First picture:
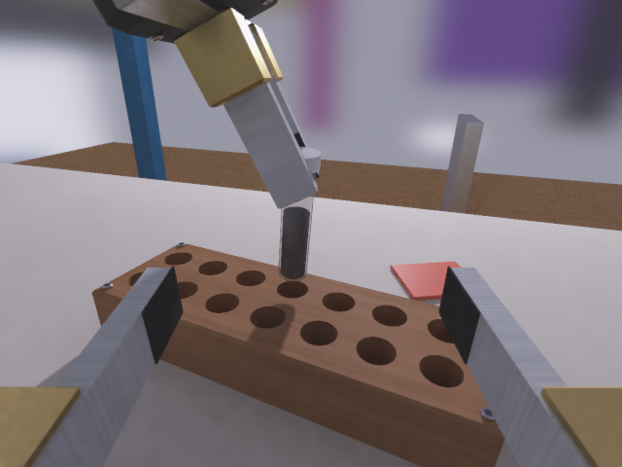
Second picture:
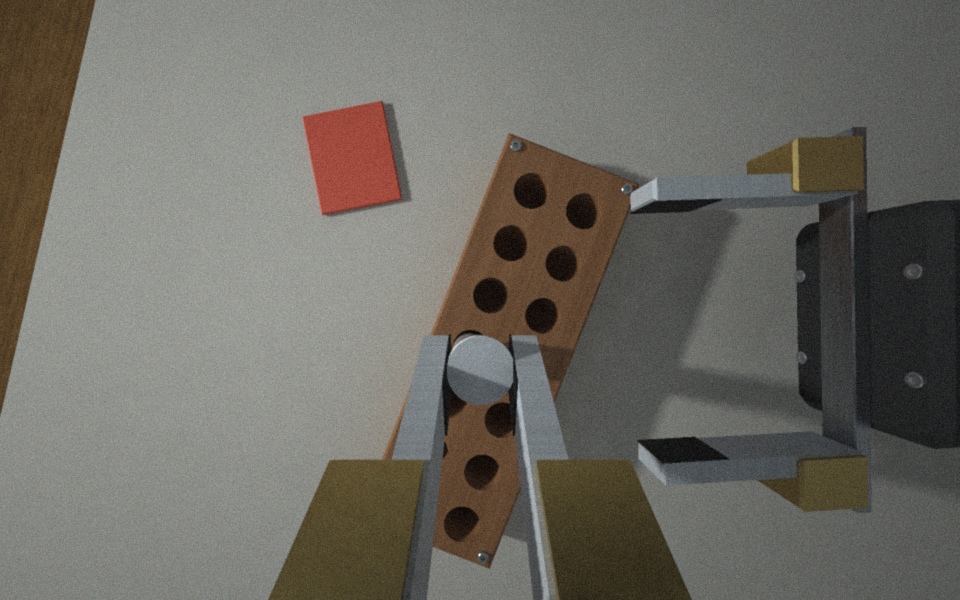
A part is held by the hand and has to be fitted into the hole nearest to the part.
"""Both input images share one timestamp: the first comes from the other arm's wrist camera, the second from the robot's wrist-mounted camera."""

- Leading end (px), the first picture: (292, 274)
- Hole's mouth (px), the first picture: (292, 289)
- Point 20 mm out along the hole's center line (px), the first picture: (292, 256)
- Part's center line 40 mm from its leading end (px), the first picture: (297, 205)
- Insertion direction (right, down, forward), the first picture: [-0.02, 0.91, 0.41]
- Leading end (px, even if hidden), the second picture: (469, 350)
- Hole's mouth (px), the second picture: (470, 347)
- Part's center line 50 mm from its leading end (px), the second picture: (477, 363)
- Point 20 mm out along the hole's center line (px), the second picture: (469, 354)
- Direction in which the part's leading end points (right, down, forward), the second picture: [-0.07, 0.06, 1.00]
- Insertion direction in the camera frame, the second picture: [0.00, 0.00, 1.00]
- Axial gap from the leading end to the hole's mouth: 9 mm
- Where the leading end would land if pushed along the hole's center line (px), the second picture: (470, 347)
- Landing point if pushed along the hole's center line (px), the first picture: (292, 289)

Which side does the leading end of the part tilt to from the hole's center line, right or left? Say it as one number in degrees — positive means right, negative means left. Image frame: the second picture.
-4

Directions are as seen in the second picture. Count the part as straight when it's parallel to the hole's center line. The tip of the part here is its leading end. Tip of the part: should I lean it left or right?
Right.

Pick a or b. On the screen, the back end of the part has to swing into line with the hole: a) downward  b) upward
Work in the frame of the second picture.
a
